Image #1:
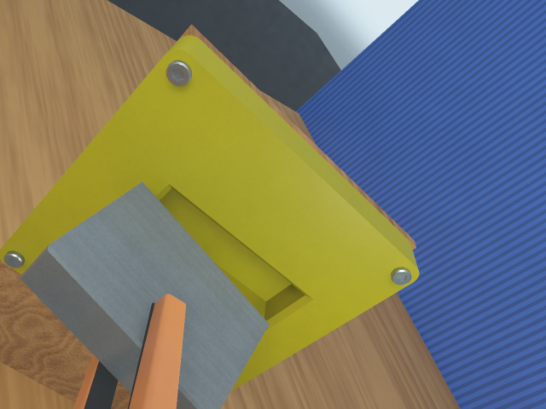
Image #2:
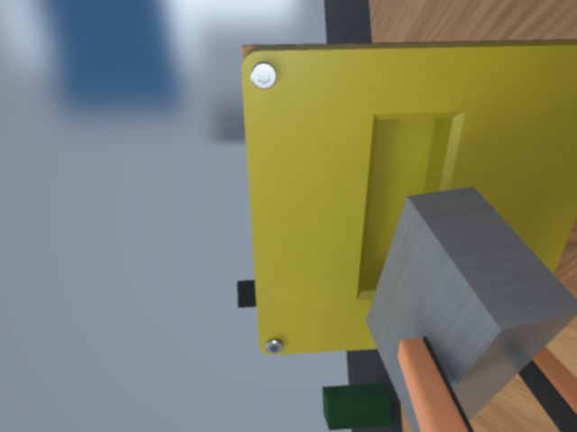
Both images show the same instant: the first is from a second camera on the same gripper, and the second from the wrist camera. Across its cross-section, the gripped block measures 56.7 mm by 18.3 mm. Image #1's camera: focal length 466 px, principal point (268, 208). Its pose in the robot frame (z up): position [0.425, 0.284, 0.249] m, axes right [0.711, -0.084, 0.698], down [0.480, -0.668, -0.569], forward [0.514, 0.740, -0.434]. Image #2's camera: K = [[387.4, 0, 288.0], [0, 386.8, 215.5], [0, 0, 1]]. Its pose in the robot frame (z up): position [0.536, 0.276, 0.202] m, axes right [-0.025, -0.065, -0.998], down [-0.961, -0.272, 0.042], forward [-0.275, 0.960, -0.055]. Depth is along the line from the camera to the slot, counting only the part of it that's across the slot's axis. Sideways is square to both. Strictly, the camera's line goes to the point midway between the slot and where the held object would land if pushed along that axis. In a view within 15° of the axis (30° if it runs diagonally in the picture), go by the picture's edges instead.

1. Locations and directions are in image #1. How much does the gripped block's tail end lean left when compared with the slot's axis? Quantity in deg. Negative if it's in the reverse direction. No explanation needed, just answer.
18.7

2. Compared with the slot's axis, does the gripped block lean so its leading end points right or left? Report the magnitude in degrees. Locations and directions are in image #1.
Right, 18.7 degrees

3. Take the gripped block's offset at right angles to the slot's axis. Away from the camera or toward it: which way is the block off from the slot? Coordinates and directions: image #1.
toward

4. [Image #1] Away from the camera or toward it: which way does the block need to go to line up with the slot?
away
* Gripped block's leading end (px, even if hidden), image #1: (191, 265)
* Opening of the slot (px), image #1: (221, 265)
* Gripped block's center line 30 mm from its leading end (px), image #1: (130, 330)
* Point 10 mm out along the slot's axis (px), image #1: (216, 286)
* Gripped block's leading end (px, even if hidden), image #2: (410, 262)
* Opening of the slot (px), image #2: (404, 217)
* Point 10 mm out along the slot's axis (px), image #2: (416, 234)
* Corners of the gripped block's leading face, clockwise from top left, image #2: (407, 195), (468, 187), (411, 309), (367, 318)
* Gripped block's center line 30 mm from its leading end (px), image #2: (466, 356)
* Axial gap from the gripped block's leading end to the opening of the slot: 9.1 mm
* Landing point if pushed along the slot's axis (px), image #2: (400, 246)
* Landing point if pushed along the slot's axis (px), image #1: (196, 247)

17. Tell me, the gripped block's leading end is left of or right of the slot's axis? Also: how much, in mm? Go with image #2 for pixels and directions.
Left, 5.8 mm

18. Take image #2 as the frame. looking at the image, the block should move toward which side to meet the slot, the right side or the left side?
the right side
